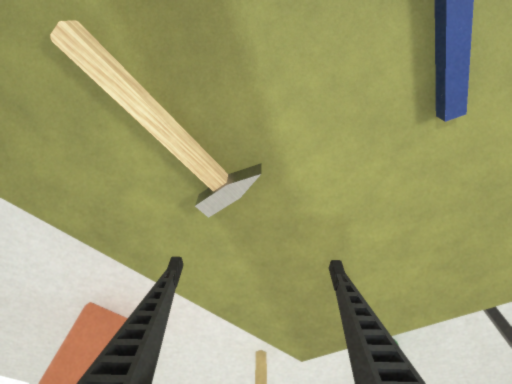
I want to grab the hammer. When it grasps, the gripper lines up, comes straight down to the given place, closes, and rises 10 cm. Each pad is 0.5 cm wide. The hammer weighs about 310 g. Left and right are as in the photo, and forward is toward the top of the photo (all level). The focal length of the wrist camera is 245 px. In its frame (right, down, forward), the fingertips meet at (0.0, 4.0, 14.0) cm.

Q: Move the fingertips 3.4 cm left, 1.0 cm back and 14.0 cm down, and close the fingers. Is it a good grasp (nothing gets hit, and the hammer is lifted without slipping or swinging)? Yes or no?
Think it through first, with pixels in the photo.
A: Open fingertips: (186, 157) and (265, 159)
Their height above the table: 1.0 cm
Way in: a finger hits the hammer at (183, 157).
Answer: No

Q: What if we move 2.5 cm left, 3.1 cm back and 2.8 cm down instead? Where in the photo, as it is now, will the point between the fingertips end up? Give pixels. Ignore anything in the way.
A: (223, 256)

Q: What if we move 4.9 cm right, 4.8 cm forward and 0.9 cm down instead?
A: (356, 185)
